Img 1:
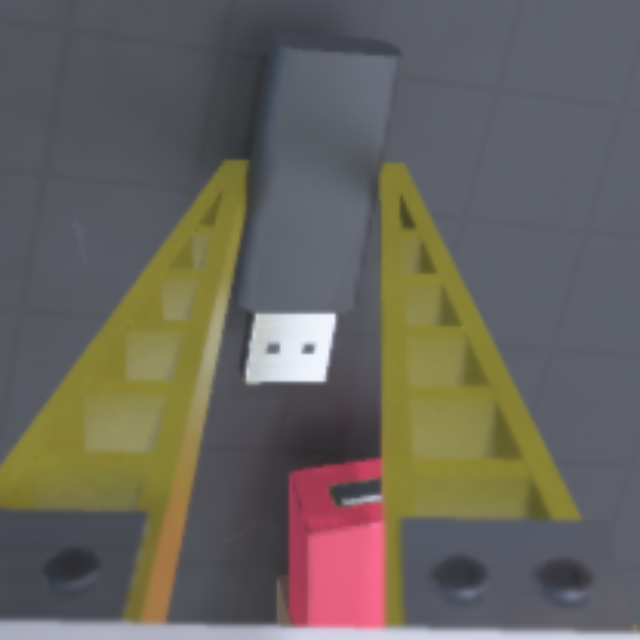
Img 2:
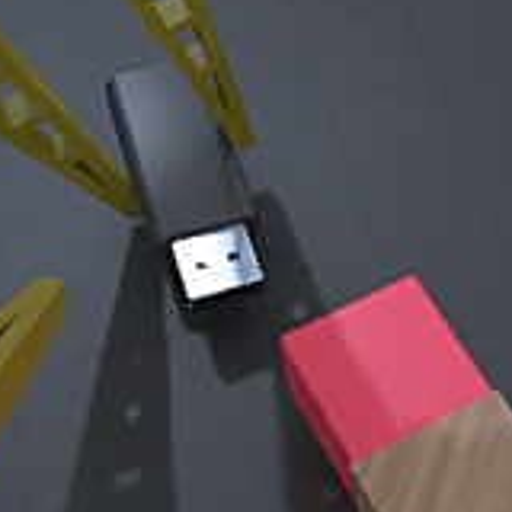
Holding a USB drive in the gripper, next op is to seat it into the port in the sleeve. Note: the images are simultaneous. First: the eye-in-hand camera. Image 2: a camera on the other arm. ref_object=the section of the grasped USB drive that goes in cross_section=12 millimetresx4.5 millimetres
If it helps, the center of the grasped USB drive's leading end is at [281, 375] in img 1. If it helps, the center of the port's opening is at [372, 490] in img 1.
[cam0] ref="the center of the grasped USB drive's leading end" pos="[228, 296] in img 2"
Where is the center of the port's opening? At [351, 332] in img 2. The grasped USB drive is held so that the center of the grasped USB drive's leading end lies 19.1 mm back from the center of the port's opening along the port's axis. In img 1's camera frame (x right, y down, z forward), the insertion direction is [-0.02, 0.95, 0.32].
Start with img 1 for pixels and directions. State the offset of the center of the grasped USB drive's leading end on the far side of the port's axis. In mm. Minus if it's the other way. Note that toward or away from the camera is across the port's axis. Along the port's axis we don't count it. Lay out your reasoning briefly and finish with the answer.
Img 1: leading end at [281, 375], port at [372, 490]
Img 2: leading end at [228, 296], port at [351, 332]
Let g be the gap along the axis, d the offset away from img 1's camera, and s the offset to the right in img 1
s ≈ -13.6 mm
In img 1 it looks 15.5 mm out along the axis: 0.8 g + 0.6 d + 0.02 s = 15.5
In img 2 it looks 15.5 mm out along the axis: 0.85 g - 0.53 d + 0.01 s = 15.5
Solving: g = 19.0 mm, d = 1.0 mm
Answer: 1.0

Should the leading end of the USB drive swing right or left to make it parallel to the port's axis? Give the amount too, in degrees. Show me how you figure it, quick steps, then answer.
Leading end at [281, 375]
50 mm back along its center line: [336, 48]
If it were straight, that would be at [281, 47]
The difference has a component of 55.2 px right
At about 7.48 px/mm, that's 55.2 / 7.48 = 7.4 mm
Its tail end leans asin(7.4 / 50) = 9° that way, so its leading end points left
Answer: right, 9°

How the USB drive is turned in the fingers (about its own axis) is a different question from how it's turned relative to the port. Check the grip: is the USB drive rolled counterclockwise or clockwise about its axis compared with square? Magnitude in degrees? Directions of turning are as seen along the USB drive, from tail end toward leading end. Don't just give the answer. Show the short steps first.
Across its leading end, its midline runs from [241, 375] to [321, 374]
Square in the fingers, that would run from [240, 368] to [322, 381]
So it's rolled about 17° counterclockwise
Answer: counterclockwise, 17°

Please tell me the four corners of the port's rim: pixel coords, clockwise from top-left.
[328, 486], [407, 474], [417, 494], [336, 506]

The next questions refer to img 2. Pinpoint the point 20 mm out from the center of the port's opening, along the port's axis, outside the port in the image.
[295, 243]

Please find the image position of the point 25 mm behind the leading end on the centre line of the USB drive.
[189, 183]

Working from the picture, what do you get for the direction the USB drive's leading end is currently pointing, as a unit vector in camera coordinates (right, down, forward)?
[0.36, 0.72, -0.59]

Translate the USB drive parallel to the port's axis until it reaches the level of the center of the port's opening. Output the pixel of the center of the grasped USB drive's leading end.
[278, 384]

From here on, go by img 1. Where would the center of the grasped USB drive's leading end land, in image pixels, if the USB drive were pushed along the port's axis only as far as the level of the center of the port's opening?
[281, 486]

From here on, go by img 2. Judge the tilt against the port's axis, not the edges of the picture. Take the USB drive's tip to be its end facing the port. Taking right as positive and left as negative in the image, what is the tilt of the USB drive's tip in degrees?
-9°
